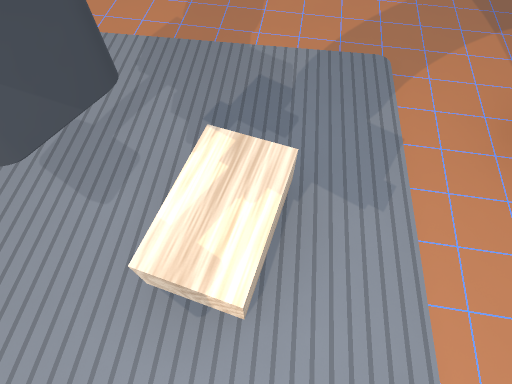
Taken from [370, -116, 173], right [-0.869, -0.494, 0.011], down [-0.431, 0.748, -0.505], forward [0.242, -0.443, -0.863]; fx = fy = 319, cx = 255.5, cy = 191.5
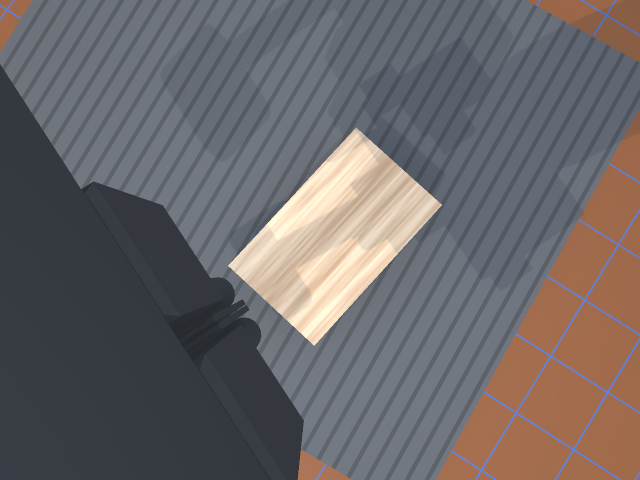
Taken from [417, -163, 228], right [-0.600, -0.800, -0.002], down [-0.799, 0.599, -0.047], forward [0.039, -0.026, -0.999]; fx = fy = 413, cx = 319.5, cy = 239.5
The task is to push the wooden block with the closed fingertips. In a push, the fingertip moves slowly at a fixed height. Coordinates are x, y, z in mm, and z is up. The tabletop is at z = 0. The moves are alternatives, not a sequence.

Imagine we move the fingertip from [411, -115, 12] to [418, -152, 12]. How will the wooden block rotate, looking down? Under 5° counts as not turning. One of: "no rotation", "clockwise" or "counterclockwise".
no rotation

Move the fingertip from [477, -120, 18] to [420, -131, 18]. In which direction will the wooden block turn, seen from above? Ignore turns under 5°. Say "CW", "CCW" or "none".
CCW

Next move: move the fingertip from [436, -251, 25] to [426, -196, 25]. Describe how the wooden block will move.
It slides along with almost no turn.

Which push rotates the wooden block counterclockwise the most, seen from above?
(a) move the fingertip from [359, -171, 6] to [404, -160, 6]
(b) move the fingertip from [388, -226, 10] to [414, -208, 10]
(b)

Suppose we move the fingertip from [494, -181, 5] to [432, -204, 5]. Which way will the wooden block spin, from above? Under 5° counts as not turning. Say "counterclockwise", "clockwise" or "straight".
clockwise

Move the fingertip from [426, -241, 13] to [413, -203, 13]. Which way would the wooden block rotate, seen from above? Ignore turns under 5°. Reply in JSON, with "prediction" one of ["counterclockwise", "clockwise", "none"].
{"prediction": "clockwise"}

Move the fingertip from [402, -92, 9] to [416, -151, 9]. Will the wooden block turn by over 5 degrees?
No

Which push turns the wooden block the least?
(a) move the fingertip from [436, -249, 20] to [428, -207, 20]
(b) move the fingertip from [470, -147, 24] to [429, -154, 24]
(a)

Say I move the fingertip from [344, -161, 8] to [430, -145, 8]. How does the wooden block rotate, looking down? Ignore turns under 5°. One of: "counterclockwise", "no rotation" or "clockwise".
clockwise

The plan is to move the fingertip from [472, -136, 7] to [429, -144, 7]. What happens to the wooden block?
It slides, and turns counterclockwise by about 20° (seen from above).

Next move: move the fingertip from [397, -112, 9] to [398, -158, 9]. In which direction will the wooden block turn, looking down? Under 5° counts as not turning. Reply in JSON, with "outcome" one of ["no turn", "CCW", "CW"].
{"outcome": "CCW"}
